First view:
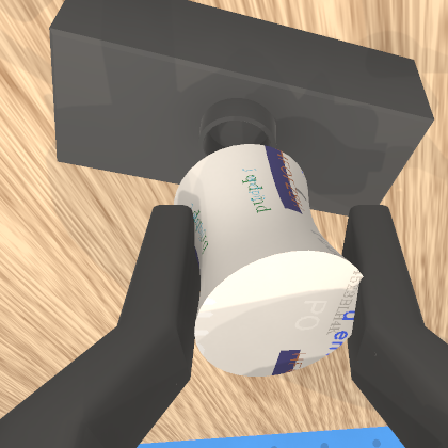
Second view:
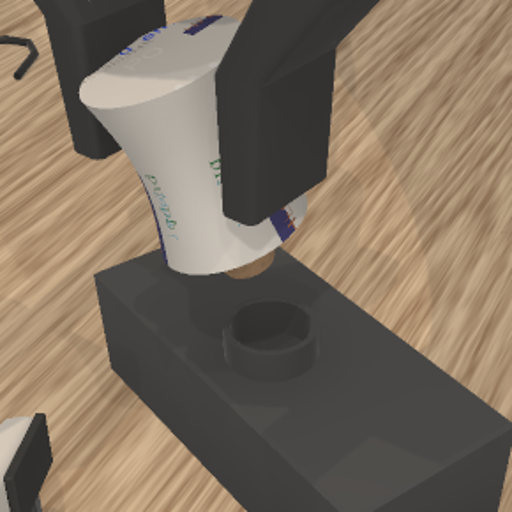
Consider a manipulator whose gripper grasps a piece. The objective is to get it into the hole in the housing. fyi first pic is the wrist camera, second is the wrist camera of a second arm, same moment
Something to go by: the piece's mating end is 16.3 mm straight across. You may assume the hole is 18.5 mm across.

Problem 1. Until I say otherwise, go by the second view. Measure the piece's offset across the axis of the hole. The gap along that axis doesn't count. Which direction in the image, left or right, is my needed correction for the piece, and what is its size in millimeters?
Right, 3.8 mm
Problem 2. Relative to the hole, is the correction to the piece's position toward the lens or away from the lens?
Away from the lens
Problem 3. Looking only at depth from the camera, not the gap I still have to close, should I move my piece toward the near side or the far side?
Toward the far side.
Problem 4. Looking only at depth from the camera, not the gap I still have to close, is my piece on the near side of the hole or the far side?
It's on the near side.
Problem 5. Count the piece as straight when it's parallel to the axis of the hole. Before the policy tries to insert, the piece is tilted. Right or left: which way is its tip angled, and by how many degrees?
Right, 18 degrees
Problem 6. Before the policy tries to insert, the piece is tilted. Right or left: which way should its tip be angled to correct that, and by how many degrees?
Left, 18 degrees
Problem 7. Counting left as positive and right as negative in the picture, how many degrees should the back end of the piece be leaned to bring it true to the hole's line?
-18°
